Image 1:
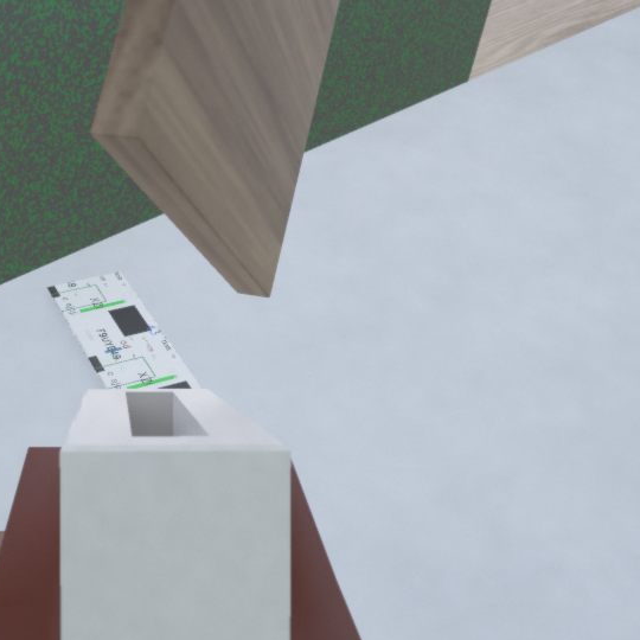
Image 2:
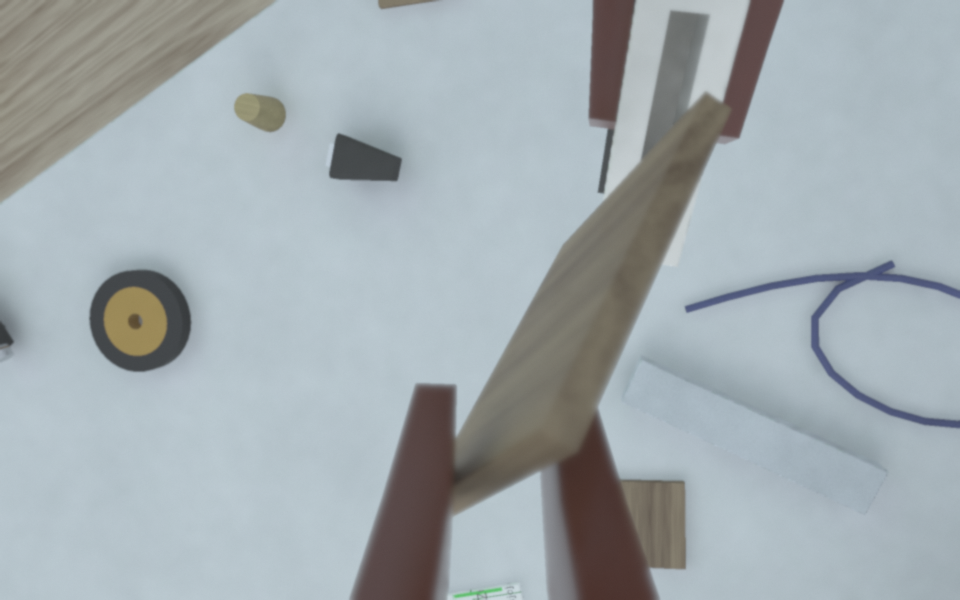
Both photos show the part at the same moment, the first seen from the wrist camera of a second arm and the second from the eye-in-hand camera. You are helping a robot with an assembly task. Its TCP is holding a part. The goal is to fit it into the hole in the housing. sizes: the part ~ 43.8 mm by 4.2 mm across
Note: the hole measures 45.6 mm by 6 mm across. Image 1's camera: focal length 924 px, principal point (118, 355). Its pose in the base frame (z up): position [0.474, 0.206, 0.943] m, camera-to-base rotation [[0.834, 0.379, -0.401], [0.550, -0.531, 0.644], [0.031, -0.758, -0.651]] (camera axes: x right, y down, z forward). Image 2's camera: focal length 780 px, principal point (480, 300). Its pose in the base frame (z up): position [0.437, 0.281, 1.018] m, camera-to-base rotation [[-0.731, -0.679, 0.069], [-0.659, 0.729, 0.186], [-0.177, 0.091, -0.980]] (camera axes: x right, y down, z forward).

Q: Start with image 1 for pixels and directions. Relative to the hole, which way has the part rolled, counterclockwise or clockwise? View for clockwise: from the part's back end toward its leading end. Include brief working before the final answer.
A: Across its leading end, its midline runs from (178, 231) to (218, 236)
Matched to the hole, that would run from (177, 228) to (219, 239)
So it's rolled about 24° clockwise
So: Clockwise

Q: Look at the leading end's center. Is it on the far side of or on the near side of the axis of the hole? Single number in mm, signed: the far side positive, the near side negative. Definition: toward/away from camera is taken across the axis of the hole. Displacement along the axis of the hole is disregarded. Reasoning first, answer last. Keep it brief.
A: Image 1: leading end at (198, 233), hole at (157, 408)
Image 2: leading end at (634, 186), hole at (662, 140)
Let g be the gap along the axis, d the offset away from image 1's camera, and s the offset to the right in image 1
s ≈ 4.1 mm
In image 1 it looks 17.1 mm out along the axis: 1.0 g + 0.09 d = 17.1
In image 2 it looks 7.0 mm out along the axis: 0.54 g + 0.83 d - 0.16 s = 7.0
Solving: g = 17.3 mm, d = -2.0 mm
So: -2.0

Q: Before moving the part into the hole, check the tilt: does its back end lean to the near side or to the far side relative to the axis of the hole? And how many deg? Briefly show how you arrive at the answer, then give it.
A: If it were straight, the part would be seen about 95° from end-on
It's seen about 106° from end-on
Its back end leans 106 - 95 = 11° to the far side, so its leading end points to the near side
So: Far side, 11°

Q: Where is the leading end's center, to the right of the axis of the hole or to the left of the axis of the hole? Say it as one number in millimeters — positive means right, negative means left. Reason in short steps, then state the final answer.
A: Leading end at (198, 233), hole at (157, 408)
Gap along the axis ≈ 17.3 mm
Pushed straight in, it lands at (198, 410)
Its miss has a component of 41.1 px right
Scale that way ≈ 10.05 px/mm
Offset = 41.1 / 10.05 = 4.1 mm
So: +4.1

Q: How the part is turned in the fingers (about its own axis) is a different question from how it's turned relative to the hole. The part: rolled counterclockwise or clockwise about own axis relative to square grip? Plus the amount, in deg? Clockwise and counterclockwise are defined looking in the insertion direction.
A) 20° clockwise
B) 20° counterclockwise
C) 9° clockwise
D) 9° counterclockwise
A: A

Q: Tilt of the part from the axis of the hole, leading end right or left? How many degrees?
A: Left, 14°

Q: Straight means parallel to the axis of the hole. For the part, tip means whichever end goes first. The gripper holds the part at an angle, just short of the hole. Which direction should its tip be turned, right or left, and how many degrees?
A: Right, 14 degrees
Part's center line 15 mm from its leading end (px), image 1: (233, 92)
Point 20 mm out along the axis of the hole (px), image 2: (656, 212)
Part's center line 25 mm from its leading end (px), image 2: (573, 305)
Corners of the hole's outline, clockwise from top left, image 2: (670, 10), (710, 14), (656, 244), (624, 239)
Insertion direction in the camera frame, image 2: [0.20, -0.69, 0.70]
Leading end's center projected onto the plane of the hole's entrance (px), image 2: (641, 126)
